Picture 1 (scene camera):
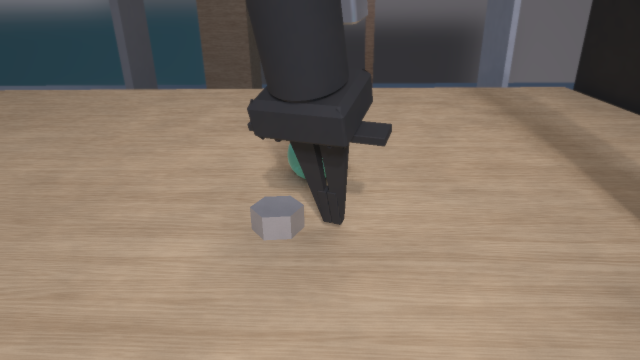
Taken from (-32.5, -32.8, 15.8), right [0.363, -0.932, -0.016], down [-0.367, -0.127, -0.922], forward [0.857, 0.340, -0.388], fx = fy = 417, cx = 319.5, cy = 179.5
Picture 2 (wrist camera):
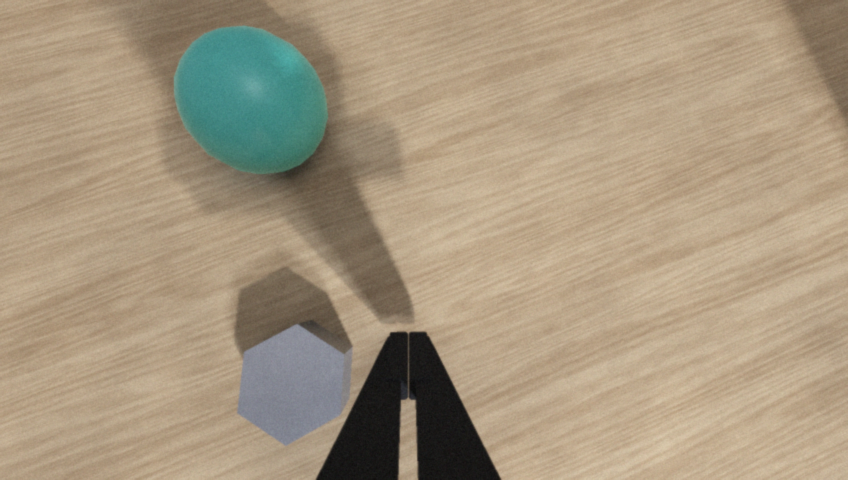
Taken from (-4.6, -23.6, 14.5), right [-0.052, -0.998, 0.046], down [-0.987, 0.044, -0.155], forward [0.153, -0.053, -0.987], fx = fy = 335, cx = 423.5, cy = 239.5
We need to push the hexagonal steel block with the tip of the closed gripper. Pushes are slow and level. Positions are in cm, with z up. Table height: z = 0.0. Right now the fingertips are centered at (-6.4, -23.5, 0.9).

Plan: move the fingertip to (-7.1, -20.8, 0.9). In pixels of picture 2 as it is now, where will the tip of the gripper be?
(338, 362)

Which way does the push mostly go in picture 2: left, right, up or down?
left

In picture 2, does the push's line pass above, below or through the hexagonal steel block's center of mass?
Through it

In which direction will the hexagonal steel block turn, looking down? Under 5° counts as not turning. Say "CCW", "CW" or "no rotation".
no rotation

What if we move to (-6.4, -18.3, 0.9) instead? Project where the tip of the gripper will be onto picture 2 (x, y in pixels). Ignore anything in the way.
(273, 348)

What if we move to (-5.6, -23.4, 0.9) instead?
(405, 320)
